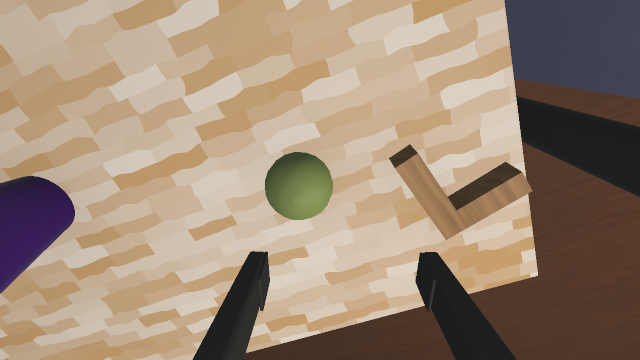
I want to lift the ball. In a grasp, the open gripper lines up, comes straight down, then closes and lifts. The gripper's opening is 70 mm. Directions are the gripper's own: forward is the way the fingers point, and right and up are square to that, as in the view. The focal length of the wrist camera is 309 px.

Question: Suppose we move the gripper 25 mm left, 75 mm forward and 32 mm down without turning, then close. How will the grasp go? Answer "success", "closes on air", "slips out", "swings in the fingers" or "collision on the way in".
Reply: closes on air

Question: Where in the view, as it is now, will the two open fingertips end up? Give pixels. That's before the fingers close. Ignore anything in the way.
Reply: (254, 235) and (349, 235)
